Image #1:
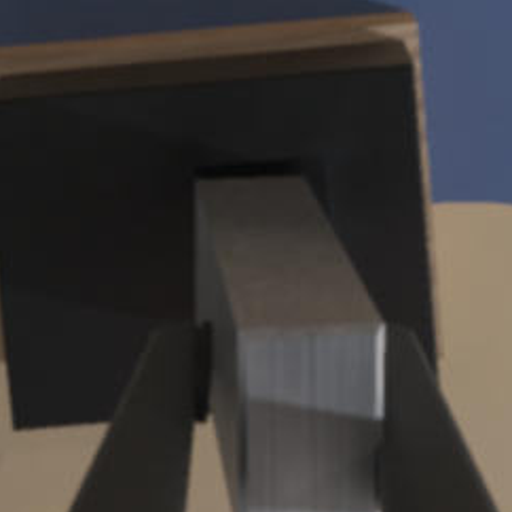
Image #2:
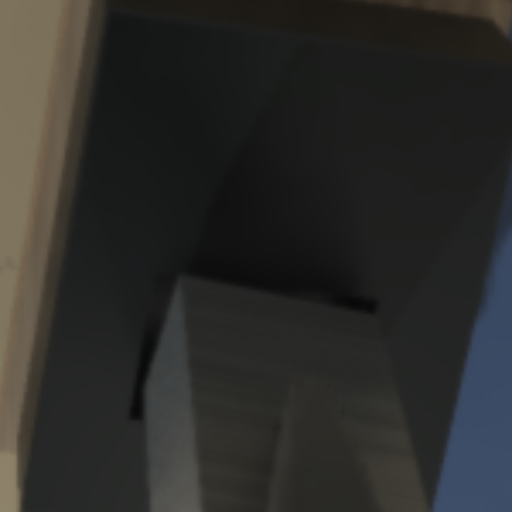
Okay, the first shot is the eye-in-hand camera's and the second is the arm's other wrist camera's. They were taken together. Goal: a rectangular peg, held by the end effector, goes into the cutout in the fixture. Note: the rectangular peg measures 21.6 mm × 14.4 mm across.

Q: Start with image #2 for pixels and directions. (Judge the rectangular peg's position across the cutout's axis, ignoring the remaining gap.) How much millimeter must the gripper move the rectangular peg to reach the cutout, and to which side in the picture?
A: 1 mm to the left
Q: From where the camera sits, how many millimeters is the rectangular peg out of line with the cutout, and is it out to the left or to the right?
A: 1 mm, to the right
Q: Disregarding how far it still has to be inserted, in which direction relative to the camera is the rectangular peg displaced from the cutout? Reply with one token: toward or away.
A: toward
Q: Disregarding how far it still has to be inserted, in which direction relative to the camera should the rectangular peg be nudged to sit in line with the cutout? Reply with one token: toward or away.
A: away
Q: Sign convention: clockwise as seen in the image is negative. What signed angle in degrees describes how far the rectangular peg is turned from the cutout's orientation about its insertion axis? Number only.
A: -5
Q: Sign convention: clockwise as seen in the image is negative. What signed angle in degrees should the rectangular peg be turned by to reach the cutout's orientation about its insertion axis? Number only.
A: 5
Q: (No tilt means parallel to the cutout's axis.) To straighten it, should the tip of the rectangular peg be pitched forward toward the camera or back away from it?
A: The tip should be pitched back away from the camera.
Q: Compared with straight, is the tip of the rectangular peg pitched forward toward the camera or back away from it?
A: The tip is pitched forward toward the camera.
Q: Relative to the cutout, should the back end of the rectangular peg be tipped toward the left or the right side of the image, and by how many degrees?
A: Toward the right side, 4 degrees
